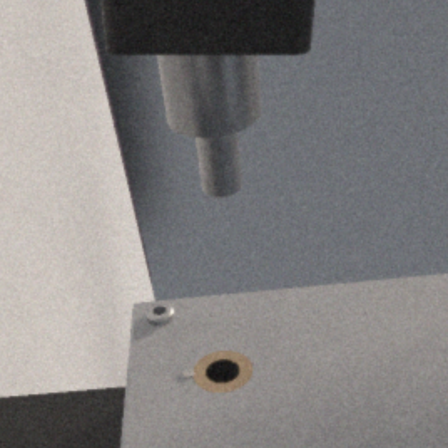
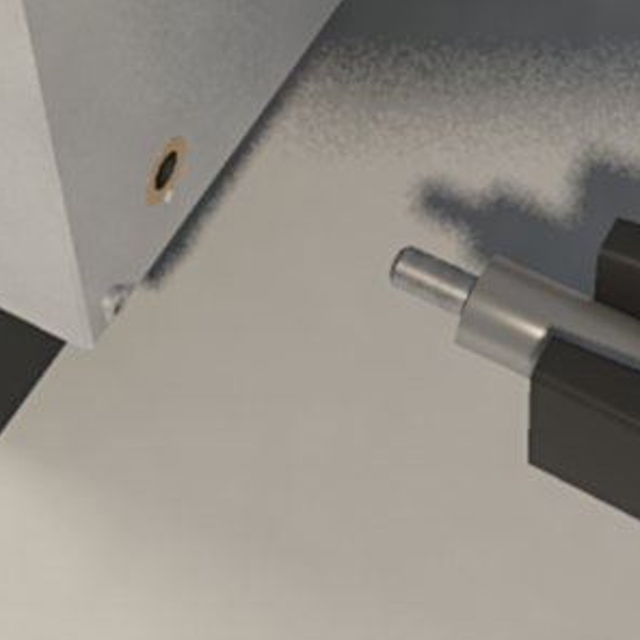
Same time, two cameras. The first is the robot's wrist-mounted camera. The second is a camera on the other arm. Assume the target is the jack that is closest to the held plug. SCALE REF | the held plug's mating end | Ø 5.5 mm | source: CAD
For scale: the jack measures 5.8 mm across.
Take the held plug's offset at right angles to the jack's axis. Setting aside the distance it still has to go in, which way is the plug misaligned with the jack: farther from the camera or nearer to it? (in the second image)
Nearer

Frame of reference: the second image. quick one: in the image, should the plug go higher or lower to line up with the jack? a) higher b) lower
b

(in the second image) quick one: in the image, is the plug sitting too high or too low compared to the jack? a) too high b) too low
a

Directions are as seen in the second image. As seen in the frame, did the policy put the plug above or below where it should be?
Above
